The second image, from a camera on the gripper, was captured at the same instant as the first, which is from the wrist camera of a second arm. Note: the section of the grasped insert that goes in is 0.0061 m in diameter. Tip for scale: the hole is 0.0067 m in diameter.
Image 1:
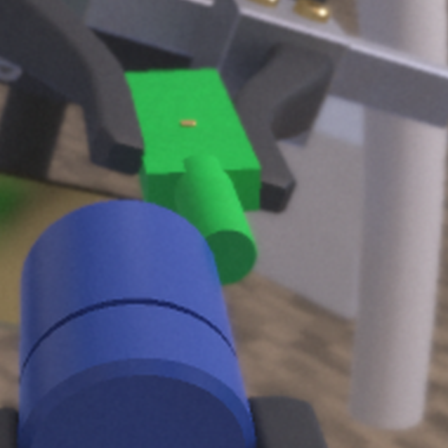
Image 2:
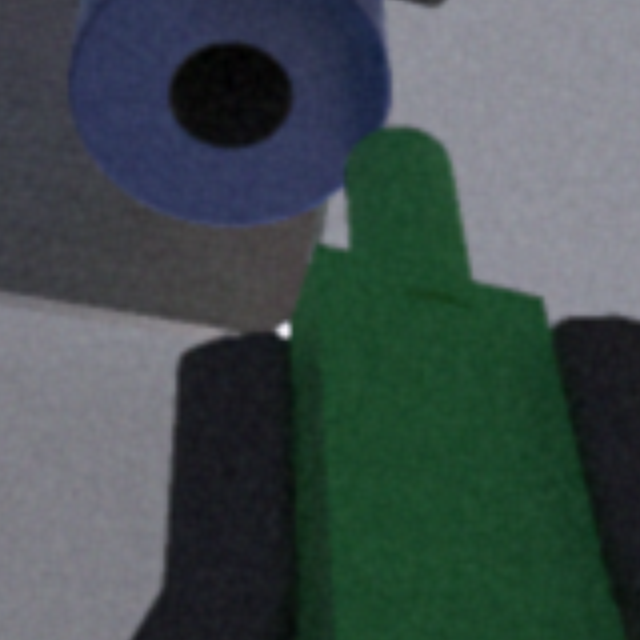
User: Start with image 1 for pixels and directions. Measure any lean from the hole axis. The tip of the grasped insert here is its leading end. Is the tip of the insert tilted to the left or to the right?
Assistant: The tip is tilted to the right.
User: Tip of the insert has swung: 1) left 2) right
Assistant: 2
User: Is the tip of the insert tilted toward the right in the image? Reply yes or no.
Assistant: yes
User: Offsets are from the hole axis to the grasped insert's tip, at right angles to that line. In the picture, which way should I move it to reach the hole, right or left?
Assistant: left
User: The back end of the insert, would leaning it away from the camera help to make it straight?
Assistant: No
